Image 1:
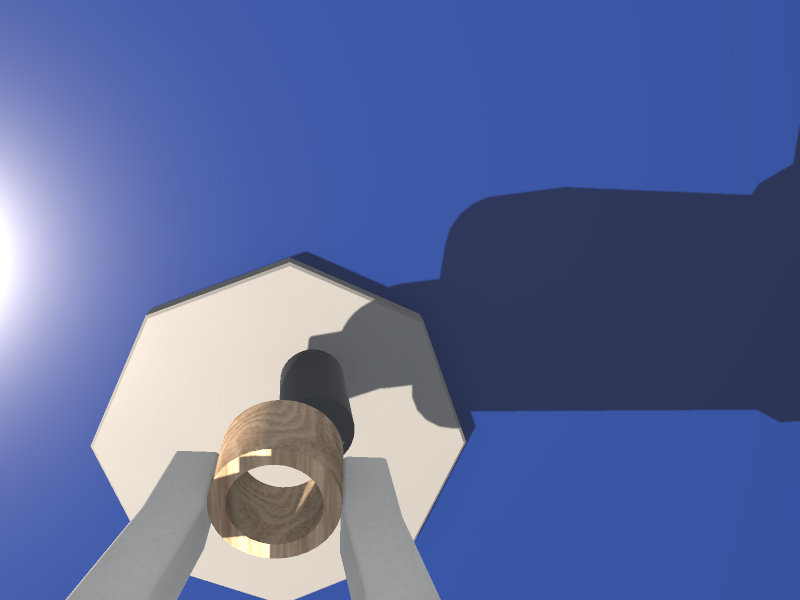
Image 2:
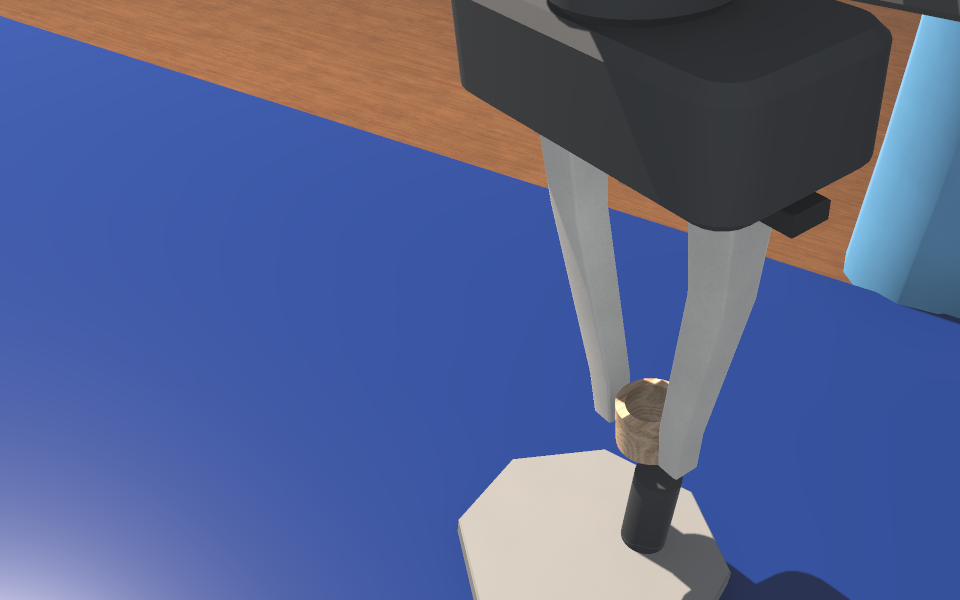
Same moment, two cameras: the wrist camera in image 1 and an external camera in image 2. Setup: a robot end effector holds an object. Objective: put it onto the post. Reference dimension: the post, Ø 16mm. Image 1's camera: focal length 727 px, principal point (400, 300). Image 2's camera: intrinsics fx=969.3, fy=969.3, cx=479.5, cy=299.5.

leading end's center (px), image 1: (283, 451)
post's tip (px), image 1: (316, 431)
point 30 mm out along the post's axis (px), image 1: (323, 505)
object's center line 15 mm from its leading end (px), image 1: (275, 500)
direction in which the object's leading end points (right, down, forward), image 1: [-0.06, -0.38, 0.92]
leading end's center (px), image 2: (651, 439)
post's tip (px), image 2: (658, 474)
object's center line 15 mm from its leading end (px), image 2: (651, 406)
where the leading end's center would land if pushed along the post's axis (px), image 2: (646, 460)
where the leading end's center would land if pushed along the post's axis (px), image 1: (283, 429)
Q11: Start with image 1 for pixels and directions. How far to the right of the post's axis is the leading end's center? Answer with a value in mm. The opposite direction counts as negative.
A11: -6.9
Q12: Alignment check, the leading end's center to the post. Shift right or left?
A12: right
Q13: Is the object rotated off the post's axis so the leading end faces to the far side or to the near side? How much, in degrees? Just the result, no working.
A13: near side, 8.0°
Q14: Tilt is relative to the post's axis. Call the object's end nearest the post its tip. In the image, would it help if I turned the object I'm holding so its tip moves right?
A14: No
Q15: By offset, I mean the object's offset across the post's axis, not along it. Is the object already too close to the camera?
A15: Yes
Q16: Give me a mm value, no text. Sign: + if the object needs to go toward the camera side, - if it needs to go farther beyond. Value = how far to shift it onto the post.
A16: -1.0
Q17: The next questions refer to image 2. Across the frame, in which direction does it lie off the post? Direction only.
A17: left
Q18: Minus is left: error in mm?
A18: -5.1 mm
